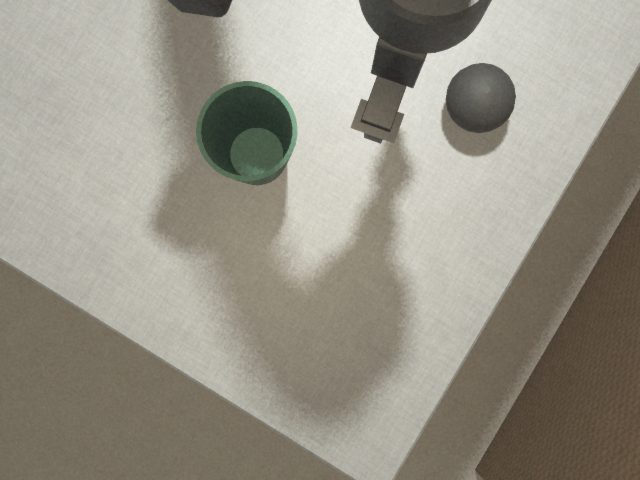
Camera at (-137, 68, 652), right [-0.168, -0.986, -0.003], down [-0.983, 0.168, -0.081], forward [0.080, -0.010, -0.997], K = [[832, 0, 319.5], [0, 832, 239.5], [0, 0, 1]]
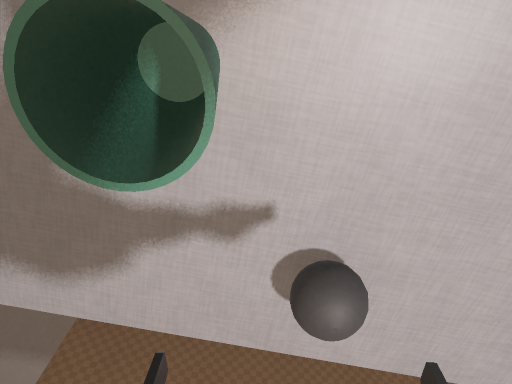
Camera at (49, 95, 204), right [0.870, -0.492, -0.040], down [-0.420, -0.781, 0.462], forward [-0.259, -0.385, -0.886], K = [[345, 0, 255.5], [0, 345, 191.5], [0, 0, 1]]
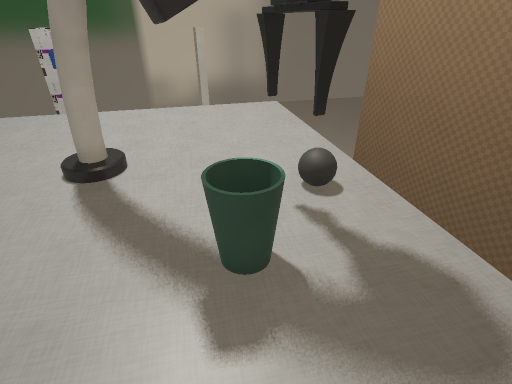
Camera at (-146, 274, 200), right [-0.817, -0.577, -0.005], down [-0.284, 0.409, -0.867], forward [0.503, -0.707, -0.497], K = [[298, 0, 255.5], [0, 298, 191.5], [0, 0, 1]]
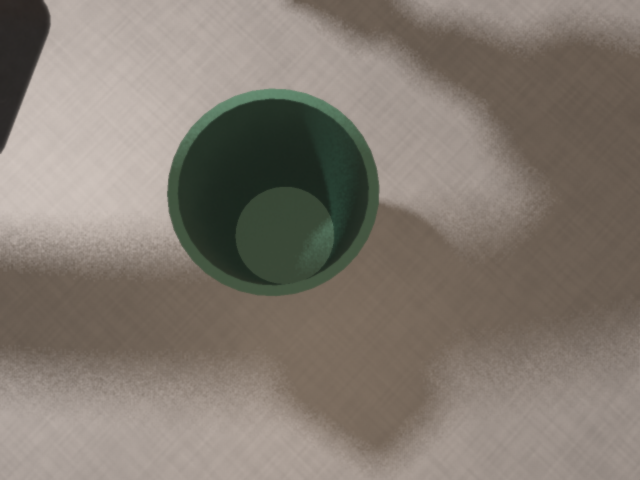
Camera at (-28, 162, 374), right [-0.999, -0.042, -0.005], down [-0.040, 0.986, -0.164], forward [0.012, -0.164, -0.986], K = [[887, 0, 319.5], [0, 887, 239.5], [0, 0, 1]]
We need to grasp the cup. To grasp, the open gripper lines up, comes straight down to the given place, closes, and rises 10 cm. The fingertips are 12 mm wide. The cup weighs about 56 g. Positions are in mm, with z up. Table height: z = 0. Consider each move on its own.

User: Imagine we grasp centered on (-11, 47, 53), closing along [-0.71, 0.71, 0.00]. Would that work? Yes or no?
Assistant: No

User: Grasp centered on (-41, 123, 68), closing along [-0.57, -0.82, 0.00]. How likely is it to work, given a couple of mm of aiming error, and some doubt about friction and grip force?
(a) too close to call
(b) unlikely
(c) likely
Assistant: b

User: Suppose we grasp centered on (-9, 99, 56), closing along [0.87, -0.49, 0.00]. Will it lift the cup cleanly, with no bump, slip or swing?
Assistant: Yes.

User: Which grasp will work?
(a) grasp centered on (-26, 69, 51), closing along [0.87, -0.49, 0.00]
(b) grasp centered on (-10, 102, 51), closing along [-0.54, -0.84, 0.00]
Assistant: (b)

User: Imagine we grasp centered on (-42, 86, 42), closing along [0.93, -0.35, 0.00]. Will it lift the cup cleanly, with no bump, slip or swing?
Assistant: No

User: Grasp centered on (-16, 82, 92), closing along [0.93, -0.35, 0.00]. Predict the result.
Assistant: The fingers miss it, and close on air.

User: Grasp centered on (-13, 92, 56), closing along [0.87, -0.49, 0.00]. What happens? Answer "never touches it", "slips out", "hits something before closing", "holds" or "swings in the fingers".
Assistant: holds

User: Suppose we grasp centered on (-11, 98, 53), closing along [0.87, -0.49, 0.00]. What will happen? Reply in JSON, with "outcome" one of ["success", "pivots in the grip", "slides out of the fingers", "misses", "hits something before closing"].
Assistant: {"outcome": "success"}

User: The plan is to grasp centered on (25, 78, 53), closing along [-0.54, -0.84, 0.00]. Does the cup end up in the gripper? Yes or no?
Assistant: No

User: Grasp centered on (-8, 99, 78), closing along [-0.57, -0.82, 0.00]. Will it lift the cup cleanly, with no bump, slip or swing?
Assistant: Yes.

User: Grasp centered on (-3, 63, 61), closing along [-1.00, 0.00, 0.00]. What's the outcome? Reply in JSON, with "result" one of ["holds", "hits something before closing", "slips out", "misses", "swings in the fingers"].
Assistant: {"result": "slips out"}
